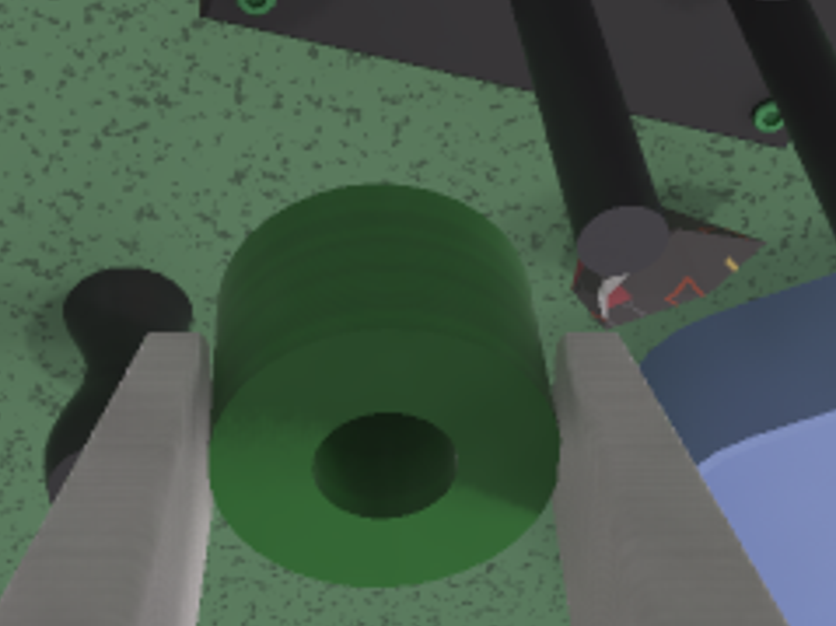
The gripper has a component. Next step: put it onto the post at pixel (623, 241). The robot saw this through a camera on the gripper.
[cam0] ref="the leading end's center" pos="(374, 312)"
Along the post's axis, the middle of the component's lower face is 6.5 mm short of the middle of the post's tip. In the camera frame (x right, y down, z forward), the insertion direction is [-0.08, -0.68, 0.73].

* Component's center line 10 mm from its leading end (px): (380, 393)
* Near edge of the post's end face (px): (618, 207)
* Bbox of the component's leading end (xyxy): [217, 181, 531, 429]
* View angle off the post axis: 43.2°
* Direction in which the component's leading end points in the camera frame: [-0.04, -0.61, 0.79]
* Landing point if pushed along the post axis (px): (367, 260)
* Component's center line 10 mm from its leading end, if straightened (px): (385, 402)

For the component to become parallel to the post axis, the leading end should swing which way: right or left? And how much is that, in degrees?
1.1° left

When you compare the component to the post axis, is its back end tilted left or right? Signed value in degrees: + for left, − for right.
1.1

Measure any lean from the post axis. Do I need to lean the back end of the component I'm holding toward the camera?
No.

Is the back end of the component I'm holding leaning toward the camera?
Yes.
